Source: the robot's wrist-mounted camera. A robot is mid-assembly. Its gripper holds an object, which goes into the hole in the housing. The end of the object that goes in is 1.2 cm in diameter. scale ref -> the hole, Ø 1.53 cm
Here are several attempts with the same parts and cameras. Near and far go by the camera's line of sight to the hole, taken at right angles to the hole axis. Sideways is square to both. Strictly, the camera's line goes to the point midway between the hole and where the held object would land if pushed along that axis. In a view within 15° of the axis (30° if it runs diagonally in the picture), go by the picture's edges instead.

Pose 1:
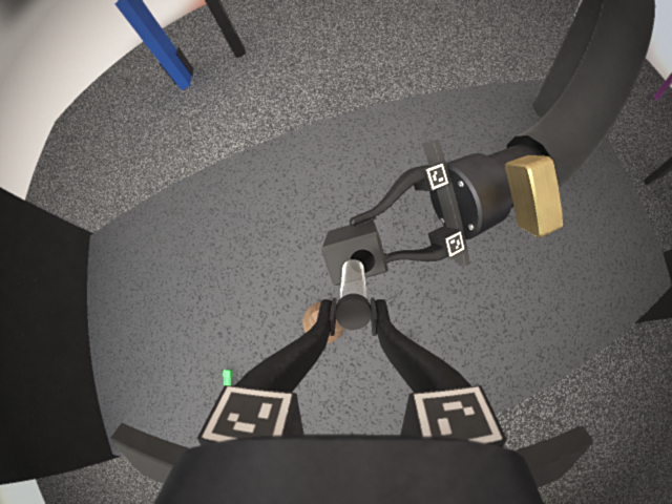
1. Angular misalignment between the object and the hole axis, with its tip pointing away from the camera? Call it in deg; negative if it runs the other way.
0
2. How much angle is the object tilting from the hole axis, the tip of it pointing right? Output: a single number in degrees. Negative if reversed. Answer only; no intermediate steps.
0
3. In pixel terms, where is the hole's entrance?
(362, 261)

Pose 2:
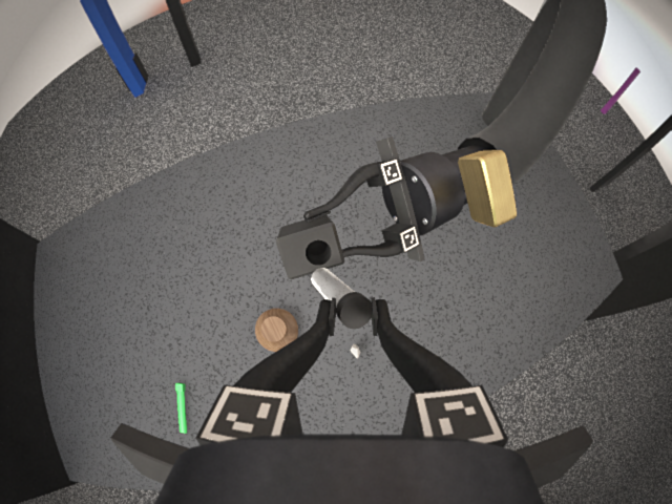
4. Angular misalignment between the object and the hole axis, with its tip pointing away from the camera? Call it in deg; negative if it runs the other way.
0
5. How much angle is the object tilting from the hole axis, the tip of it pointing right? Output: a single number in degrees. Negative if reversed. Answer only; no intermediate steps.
-12
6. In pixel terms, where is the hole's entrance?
(318, 252)

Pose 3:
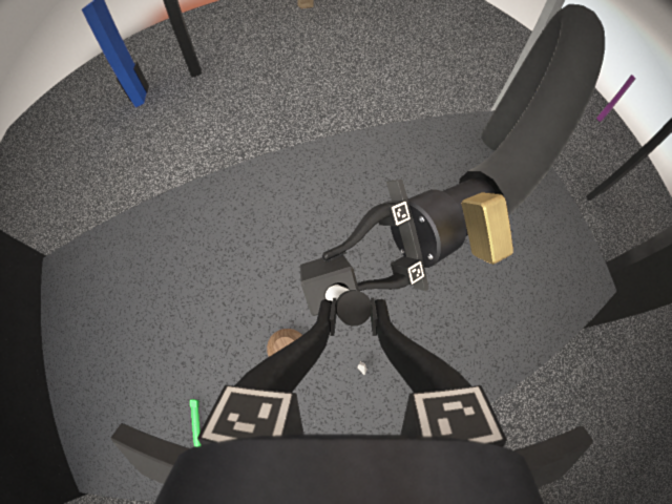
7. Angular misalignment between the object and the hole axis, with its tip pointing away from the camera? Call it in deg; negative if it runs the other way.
15
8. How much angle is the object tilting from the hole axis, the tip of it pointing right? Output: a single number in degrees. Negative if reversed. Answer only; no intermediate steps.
-6
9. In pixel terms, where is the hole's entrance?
(338, 293)
